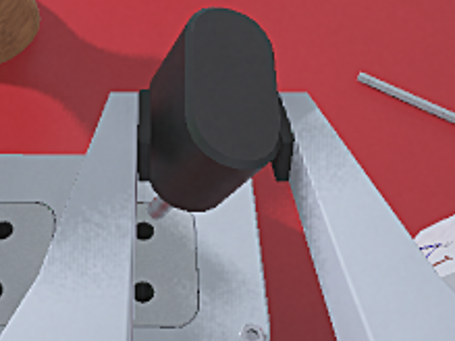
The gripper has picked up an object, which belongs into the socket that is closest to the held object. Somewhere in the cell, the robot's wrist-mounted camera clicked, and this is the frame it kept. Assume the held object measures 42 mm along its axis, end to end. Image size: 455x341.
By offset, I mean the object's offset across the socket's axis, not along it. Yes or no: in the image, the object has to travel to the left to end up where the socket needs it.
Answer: Yes

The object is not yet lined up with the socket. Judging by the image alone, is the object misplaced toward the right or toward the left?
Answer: Toward the right

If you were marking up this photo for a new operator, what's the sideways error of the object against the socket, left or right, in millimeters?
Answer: Right, 3.6 mm

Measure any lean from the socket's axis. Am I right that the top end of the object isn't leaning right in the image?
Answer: No

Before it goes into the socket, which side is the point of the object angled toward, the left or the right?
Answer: It's angled toward the left.

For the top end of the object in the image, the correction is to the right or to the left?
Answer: left

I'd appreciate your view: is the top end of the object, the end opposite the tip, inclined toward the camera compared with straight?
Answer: Yes

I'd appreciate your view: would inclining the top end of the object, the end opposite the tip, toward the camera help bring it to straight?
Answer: No

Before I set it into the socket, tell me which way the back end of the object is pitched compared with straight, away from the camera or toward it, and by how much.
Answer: Toward the camera by 10°
